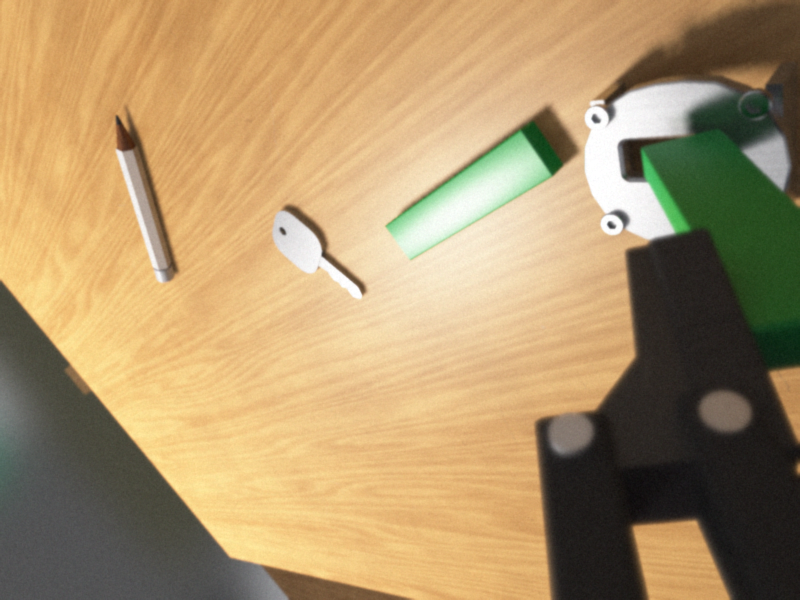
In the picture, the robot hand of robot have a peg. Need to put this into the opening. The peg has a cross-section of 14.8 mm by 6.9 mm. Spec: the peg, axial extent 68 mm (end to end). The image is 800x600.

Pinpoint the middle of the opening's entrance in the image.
[661, 159]
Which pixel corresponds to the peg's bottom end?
[680, 153]
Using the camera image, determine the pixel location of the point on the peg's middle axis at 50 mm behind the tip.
[767, 268]
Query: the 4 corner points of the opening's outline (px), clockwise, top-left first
[619, 142], [701, 137], [704, 178], [624, 179]
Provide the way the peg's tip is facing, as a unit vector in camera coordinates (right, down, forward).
[0.14, -0.51, 0.85]
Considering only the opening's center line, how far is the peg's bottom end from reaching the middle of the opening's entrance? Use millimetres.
3.6 mm
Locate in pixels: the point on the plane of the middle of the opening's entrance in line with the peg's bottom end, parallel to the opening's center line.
[686, 146]
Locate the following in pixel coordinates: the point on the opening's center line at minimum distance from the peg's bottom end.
[655, 167]
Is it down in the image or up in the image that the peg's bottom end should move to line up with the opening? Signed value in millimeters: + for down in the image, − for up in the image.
4.5
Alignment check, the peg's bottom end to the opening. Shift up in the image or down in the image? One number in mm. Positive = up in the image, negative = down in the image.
-4.5
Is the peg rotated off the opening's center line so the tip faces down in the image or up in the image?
Down
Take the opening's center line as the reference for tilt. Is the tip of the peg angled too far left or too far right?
Too far left
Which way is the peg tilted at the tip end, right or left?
Left
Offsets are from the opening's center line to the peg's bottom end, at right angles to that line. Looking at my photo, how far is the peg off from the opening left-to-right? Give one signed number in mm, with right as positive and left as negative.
+4.1 mm
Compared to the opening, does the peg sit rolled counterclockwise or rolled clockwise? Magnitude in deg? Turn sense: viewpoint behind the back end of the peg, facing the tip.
Counterclockwise, 1°
